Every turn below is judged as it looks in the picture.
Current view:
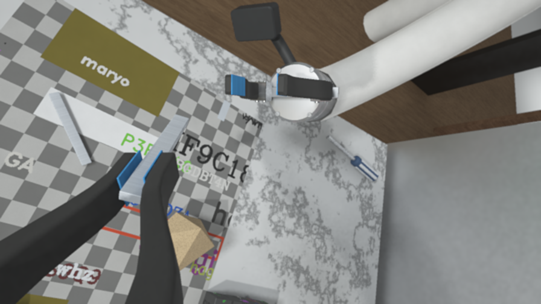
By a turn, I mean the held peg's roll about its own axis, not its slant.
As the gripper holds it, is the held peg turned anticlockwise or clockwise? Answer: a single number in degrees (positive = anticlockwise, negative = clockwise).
-19

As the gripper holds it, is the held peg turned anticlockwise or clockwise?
clockwise

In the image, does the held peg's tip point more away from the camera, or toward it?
away
